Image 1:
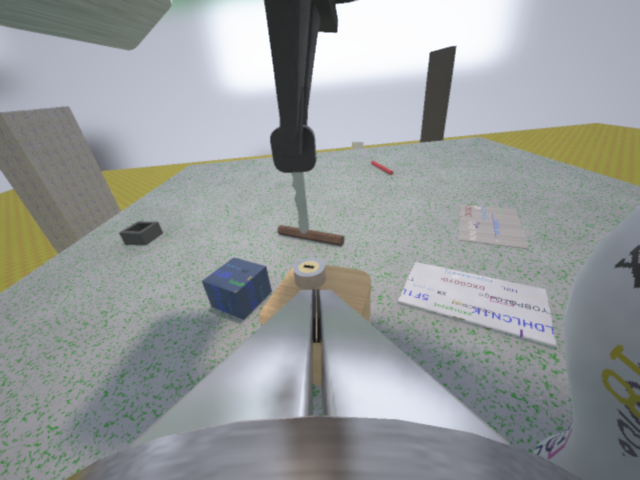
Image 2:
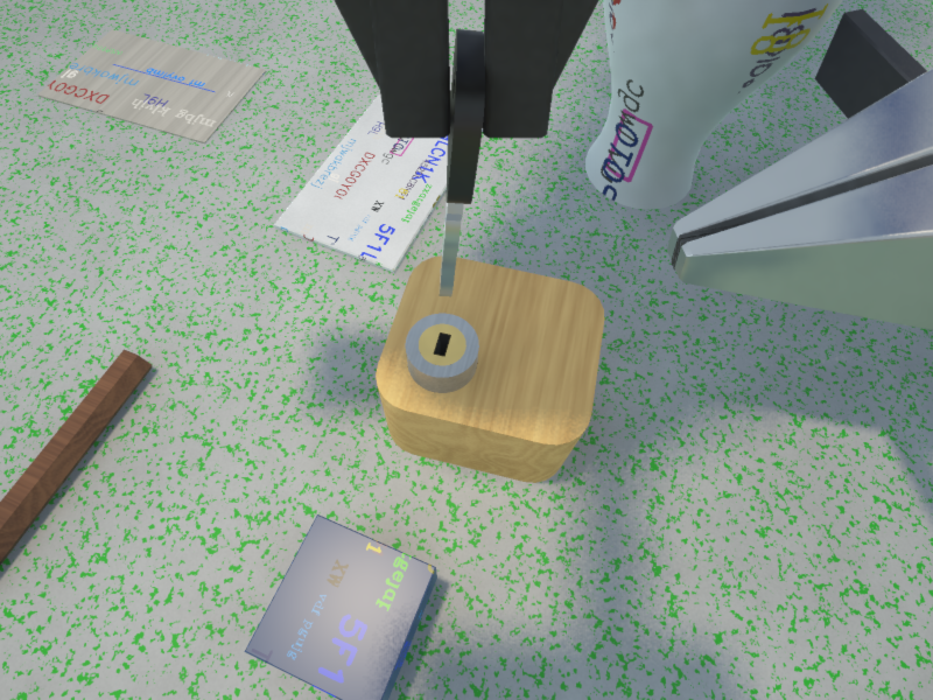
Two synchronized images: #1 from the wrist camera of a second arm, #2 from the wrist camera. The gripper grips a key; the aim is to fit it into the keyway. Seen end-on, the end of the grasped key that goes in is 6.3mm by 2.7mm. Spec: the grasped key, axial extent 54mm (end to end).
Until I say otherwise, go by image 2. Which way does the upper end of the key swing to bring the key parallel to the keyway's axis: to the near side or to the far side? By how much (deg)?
Near side, 1°

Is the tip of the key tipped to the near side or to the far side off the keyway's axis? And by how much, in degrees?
Near side, 1°

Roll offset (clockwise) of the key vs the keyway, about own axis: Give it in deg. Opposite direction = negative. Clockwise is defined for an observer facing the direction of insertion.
-14

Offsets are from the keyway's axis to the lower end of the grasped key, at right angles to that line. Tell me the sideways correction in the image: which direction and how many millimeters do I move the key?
Left, 1 mm

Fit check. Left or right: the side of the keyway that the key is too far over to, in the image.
Right

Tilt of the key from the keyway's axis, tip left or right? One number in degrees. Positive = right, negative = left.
-3

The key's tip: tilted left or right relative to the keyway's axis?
Left
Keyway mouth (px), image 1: (308,266)
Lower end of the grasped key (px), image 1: (304,232)
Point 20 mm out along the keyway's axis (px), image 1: (305,237)
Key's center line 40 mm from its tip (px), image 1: (294,157)
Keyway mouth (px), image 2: (442,344)
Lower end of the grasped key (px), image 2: (445,292)
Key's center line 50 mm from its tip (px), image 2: (467,81)
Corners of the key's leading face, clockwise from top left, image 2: (439,289), (451,289), (451,296), (439,296)
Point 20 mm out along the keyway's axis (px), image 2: (442,300)
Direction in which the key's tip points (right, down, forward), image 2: [-0.10, 0.49, 0.87]
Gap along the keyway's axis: 23 mm
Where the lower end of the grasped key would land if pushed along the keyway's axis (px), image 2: (445,345)
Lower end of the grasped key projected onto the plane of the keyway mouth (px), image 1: (308,267)
